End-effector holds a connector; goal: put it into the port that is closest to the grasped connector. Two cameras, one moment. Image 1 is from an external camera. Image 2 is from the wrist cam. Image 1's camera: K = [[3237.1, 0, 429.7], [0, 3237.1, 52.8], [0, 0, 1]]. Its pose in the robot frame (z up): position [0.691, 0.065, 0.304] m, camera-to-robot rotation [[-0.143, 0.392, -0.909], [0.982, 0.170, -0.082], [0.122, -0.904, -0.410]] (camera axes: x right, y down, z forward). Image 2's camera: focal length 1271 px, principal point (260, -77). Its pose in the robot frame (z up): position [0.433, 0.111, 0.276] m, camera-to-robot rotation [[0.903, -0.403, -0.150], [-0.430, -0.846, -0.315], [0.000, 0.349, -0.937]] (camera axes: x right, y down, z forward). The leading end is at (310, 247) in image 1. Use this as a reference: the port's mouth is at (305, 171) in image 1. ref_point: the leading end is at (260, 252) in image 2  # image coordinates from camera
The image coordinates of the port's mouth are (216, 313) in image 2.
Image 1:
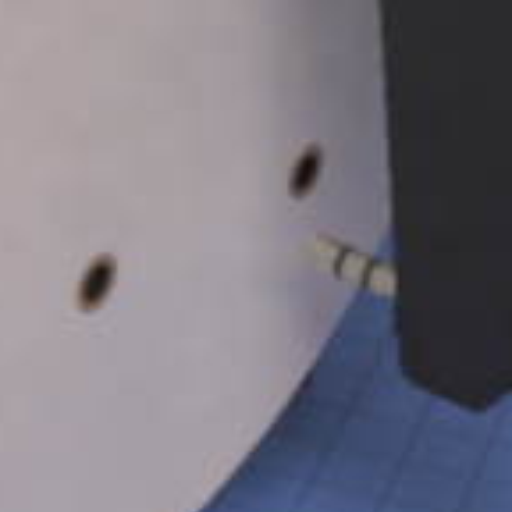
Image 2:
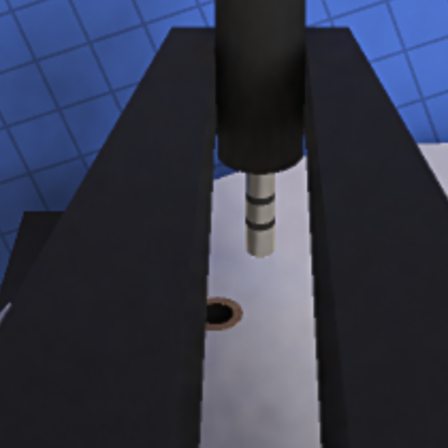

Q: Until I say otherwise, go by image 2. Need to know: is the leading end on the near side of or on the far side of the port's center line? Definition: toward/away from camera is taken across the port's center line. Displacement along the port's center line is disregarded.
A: Far side
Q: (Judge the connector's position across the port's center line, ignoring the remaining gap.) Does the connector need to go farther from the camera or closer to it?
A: Closer to the camera, by 5 mm.
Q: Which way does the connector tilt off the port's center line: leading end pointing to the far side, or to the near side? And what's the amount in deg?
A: 0°
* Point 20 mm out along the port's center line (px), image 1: (462, 237)
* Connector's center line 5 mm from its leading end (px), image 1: (349, 264)
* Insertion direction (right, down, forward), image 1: [-0.82, -0.32, 0.46]
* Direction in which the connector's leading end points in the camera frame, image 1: [-0.82, -0.32, 0.46]
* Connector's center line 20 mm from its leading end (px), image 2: (260, 105)
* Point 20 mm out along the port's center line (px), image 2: (214, 167)
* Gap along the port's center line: 5 mm
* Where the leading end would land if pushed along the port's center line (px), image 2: (260, 287)
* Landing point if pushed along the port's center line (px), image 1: (271, 230)
